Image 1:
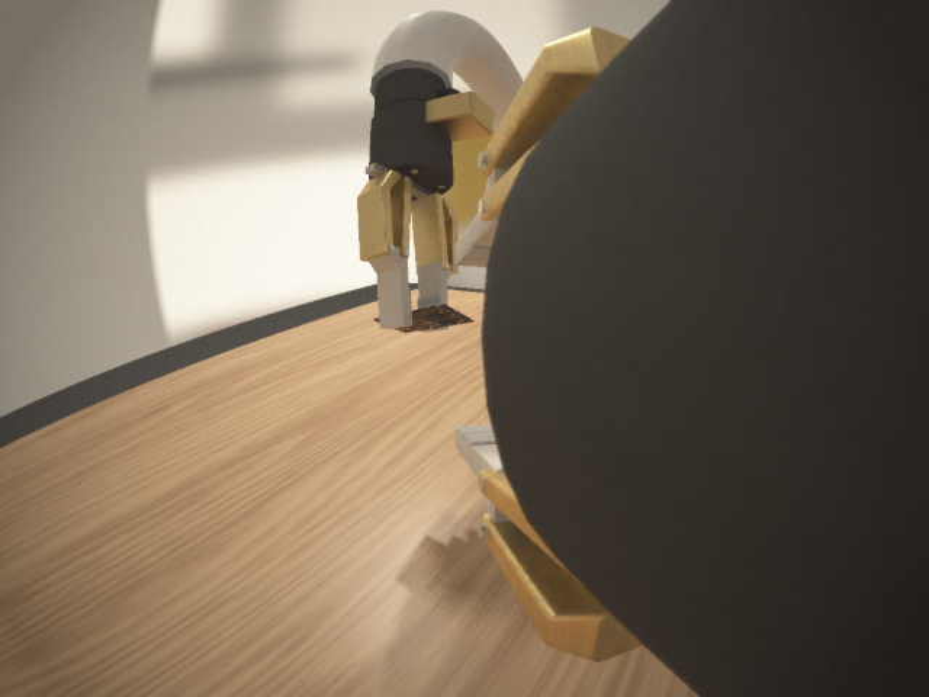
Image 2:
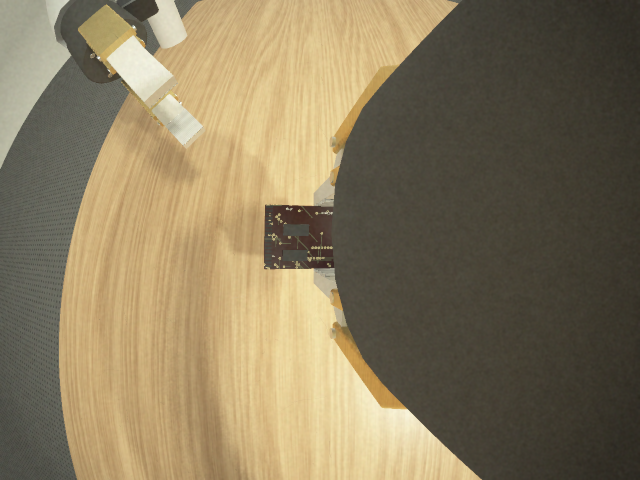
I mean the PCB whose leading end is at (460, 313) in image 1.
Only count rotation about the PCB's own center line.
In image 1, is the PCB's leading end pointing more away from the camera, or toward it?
Toward

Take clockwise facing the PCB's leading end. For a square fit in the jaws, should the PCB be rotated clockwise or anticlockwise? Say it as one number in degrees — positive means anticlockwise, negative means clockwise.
13
